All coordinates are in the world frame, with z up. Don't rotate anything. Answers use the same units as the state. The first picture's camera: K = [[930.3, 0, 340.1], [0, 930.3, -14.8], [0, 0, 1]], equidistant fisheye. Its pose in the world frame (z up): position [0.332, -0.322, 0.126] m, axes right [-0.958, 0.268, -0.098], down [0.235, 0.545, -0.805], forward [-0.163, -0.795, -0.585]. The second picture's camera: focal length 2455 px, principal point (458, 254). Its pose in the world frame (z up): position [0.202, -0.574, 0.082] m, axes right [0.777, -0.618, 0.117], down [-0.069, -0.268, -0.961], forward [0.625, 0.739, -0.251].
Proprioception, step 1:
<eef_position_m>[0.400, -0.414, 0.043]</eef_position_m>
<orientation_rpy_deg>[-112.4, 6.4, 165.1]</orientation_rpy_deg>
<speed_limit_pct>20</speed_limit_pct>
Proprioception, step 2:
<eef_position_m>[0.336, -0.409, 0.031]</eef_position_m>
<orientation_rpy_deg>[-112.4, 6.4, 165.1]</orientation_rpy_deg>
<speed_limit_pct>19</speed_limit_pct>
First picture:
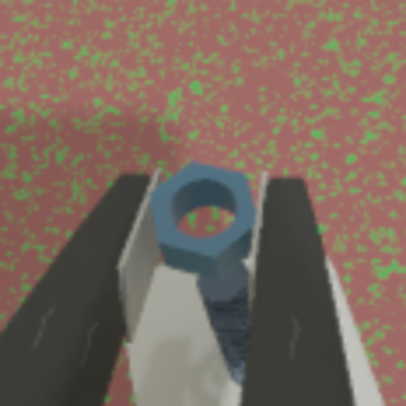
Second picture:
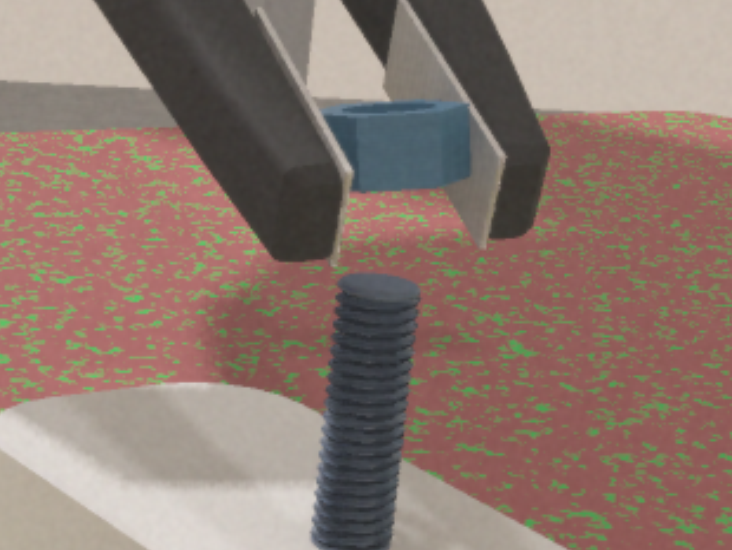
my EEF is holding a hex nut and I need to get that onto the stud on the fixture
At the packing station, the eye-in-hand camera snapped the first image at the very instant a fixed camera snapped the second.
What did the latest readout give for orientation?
[-112.4, 6.4, 165.1]
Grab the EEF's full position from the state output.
[0.336, -0.409, 0.031]
